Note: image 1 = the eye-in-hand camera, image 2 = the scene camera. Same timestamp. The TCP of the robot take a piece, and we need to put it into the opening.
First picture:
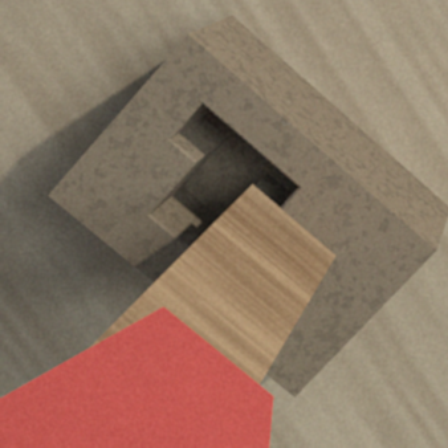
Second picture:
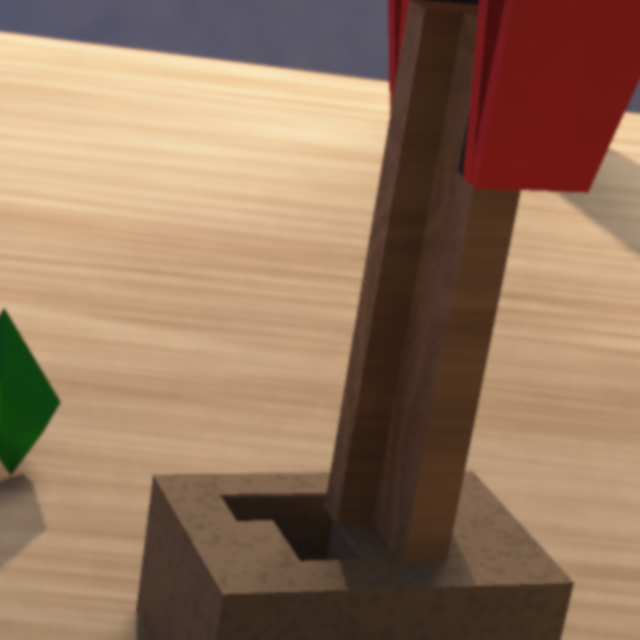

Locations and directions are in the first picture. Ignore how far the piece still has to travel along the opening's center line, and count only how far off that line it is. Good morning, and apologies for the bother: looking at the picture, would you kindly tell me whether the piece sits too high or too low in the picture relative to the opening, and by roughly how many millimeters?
Too low, by 11 mm

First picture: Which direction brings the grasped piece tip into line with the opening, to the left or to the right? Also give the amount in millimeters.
Left, 7 mm

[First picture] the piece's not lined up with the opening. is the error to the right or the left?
to the right

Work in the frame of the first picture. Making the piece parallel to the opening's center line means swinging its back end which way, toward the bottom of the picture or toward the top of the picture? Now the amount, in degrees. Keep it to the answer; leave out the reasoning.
0°

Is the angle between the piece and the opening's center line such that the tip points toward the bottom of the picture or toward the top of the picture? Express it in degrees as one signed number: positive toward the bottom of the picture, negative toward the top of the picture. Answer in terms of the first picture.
0
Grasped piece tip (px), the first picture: (259, 257)
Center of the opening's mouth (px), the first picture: (210, 190)
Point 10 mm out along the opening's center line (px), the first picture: (189, 209)
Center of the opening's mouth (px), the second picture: (308, 525)
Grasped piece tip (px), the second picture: (401, 533)
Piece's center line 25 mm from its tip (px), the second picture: (432, 371)
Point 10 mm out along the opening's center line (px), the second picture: (319, 461)
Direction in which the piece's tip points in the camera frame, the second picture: [-0.14, 0.90, 0.41]
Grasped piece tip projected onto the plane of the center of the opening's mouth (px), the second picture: (401, 534)
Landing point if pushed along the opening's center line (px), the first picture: (260, 257)
